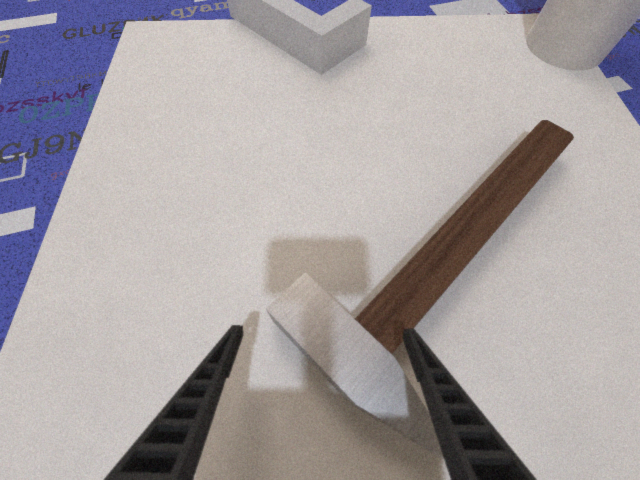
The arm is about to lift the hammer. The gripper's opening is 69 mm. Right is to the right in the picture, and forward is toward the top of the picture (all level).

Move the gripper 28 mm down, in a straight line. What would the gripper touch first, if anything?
The hammer

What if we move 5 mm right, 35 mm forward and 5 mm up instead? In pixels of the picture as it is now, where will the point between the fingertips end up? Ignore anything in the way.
(333, 253)

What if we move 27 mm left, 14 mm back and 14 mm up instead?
(251, 363)
